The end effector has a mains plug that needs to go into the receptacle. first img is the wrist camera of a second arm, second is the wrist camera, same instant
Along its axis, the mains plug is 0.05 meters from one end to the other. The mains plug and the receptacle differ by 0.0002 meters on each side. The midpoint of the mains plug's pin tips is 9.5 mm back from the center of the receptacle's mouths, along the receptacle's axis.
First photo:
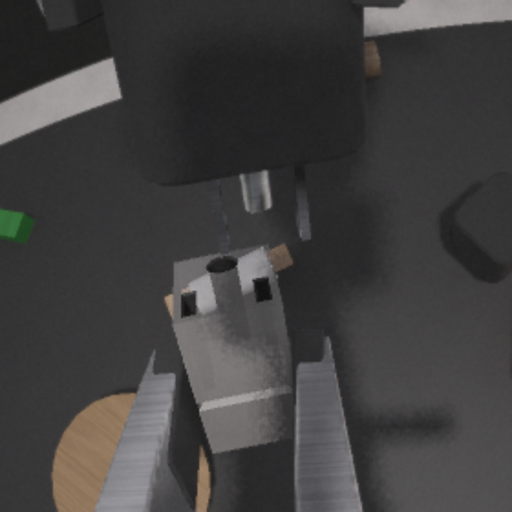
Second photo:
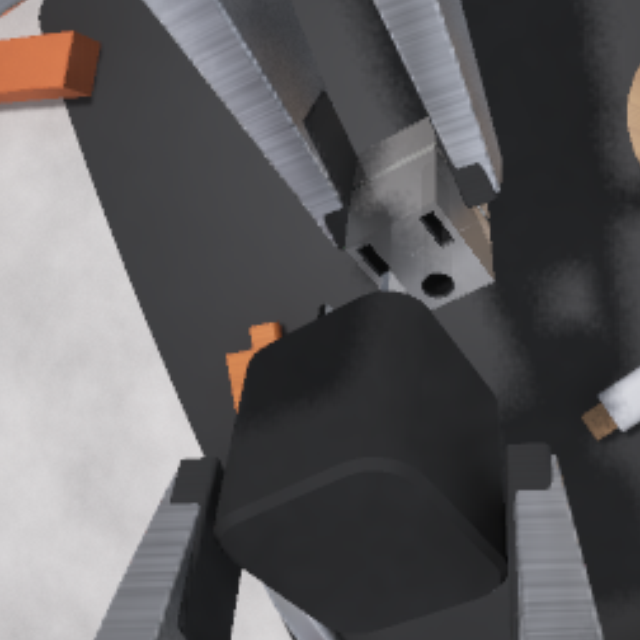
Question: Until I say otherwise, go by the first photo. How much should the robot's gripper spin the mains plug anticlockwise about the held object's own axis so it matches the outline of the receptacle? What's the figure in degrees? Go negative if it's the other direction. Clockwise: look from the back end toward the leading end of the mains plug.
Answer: 1

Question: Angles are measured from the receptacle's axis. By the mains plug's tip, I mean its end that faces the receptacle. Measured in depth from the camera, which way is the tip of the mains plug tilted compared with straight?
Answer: Away from the camera
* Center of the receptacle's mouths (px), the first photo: [223, 280]
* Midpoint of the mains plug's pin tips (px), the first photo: [261, 223]
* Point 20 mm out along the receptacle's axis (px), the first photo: [202, 176]
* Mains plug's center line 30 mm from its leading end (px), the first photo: [238, 51]
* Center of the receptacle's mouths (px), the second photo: [420, 264]
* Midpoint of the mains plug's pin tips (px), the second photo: [381, 319]
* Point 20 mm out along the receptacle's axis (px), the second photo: [420, 341]
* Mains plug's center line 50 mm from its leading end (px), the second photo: [363, 561]
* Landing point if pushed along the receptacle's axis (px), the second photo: [382, 284]
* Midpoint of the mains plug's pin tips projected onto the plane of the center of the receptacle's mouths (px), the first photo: [269, 271]

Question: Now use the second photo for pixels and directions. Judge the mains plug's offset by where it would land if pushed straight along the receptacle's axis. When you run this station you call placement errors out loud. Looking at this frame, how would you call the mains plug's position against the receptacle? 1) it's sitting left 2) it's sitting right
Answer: 1

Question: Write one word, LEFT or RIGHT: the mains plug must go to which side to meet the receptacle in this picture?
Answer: RIGHT
